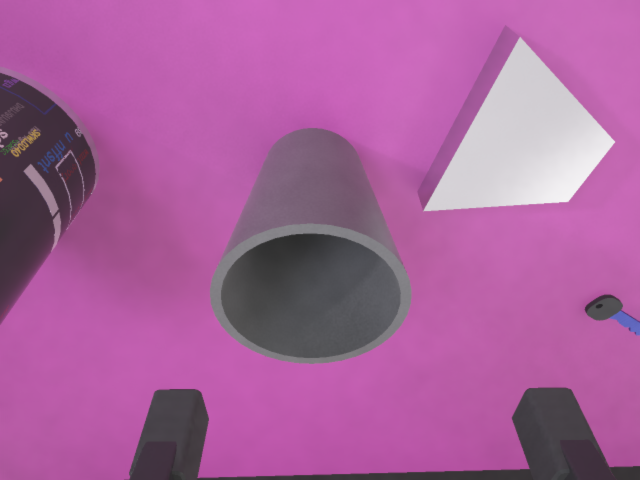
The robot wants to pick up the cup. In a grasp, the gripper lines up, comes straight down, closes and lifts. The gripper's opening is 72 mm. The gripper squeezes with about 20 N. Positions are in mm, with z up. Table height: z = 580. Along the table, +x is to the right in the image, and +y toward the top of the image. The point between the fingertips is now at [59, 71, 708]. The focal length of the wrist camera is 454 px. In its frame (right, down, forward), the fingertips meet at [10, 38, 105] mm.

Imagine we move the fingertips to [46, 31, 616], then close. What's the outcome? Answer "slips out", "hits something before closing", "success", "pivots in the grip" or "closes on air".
success

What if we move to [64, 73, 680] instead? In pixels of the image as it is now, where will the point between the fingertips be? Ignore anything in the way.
[371, 308]

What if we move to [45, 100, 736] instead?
[288, 476]

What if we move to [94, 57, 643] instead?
[441, 263]

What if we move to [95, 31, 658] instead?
[440, 341]
